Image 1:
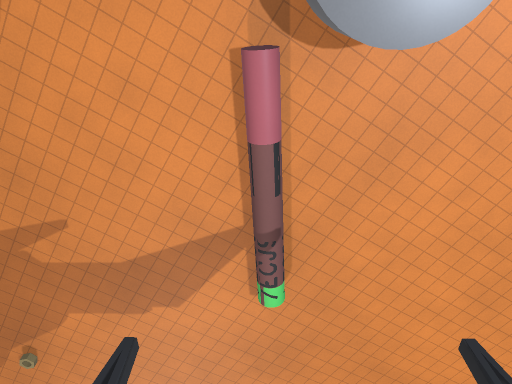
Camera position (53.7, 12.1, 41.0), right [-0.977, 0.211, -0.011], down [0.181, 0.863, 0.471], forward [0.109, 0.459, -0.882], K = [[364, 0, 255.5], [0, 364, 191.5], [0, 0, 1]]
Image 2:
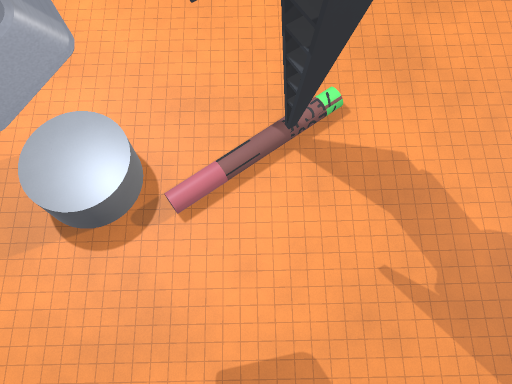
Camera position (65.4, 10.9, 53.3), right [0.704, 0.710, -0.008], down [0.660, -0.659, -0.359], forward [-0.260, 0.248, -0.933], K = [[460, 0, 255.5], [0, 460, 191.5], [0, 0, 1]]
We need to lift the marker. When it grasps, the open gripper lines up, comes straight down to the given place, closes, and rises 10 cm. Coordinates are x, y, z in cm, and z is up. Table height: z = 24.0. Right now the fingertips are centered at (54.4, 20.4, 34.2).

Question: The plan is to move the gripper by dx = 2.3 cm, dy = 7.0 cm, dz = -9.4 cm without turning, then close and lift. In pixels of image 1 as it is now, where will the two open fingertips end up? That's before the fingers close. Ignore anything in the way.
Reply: (190, 294) and (336, 294)

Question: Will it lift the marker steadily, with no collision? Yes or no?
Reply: Yes
